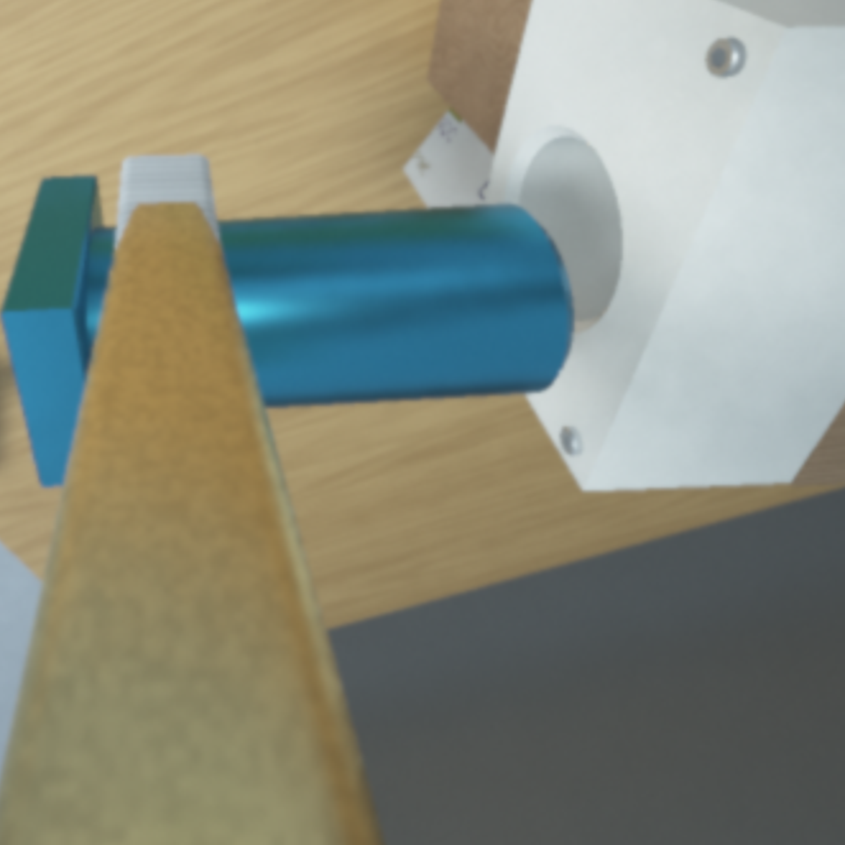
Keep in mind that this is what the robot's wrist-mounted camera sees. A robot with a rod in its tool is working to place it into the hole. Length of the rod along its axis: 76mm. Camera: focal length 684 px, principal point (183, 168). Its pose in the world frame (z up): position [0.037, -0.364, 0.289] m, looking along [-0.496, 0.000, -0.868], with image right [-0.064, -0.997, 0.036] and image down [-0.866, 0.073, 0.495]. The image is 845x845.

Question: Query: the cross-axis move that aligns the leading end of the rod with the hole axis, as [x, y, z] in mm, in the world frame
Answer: [0.5, 0.0, -16.8]

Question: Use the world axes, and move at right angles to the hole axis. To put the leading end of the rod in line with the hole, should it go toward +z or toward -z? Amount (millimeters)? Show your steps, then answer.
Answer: Move toward the bottom of the picture ≈ -10.8 mm, along [-0.79, 0.04, 0.62]
Move away from the viewer ≈ 12.9 mm, along [-0.62, 0.03, -0.79]
z: -10.8 × 0.62 + 12.9 × -0.79 = -16.9 mm
Final answer: 16.9 mm -z

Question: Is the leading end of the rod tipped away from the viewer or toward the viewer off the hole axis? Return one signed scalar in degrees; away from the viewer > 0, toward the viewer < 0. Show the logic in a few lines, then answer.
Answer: If it were straight, the rod would be seen about 62° from end-on
It's seen about 64° from end-on
Its rear end leans 64 - 62 = 2° away from the viewer, so its leading end points toward the viewer
Final answer: -2

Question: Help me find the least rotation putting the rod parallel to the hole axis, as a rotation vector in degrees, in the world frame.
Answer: [0, 0, -2]

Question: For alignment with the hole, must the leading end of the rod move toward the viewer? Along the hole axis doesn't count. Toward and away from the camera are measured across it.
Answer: No

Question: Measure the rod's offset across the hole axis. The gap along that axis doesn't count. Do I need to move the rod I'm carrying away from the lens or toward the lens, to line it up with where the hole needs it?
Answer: I need to move it away from the lens.

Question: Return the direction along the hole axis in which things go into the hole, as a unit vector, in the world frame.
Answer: [-0.05, -1.00, 0.00]

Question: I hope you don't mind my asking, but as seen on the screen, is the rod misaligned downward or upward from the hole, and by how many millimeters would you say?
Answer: Downward, 10.8 mm

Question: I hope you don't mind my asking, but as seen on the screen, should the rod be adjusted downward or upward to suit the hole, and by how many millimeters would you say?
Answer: Upward, 10.8 mm
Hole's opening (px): (554, 228)
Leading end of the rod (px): (528, 295)
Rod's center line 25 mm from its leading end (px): (367, 304)
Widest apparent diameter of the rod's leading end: 166 px
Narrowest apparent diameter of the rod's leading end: 77 px
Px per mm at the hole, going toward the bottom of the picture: 5.7
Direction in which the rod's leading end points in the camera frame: [1.00, -0.06, 0.00]
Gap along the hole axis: 12.6 mm
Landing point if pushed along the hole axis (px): (608, 292)
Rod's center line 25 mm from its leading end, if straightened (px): (368, 300)
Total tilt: 2°
